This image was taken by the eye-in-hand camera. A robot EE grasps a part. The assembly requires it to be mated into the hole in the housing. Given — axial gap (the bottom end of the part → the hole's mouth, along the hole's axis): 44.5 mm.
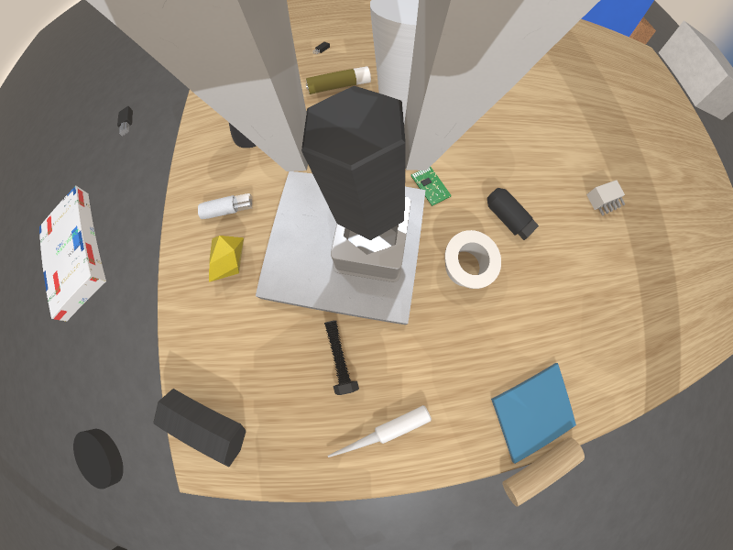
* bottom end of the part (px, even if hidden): (370,205)
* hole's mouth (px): (371,226)
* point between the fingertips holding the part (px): (356,151)
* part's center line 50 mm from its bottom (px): (358,147)
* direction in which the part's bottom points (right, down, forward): [0.10, 0.24, 0.97]
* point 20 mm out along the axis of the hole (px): (372,213)
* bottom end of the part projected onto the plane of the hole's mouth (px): (369,235)

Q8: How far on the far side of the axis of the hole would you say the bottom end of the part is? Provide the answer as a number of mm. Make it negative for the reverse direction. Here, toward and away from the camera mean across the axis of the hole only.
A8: -7

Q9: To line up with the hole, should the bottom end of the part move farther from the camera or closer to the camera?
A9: farther

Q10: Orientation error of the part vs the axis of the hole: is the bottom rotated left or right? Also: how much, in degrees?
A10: right, 5.8°

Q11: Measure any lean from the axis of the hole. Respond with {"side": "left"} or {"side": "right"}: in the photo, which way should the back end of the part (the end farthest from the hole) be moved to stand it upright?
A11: {"side": "right"}

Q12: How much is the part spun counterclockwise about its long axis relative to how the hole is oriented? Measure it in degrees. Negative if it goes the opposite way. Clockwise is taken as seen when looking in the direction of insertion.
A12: +9.7

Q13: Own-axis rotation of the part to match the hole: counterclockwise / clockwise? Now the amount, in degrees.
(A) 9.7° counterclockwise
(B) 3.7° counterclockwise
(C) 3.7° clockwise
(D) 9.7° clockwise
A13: D
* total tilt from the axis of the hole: 5.8°
